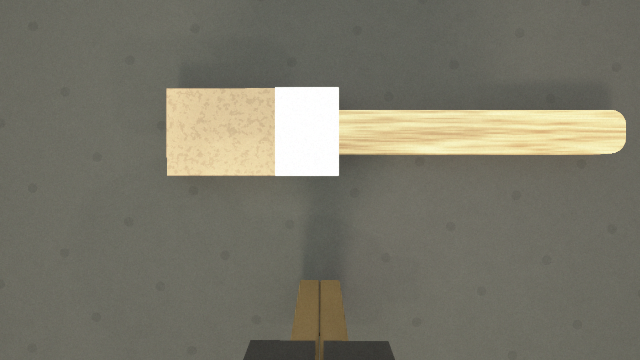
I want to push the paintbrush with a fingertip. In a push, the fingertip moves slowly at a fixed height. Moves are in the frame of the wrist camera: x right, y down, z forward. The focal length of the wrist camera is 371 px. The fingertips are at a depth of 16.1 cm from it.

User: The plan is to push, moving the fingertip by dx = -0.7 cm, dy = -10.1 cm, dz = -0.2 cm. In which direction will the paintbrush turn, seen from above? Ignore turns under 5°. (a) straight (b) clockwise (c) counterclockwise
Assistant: b
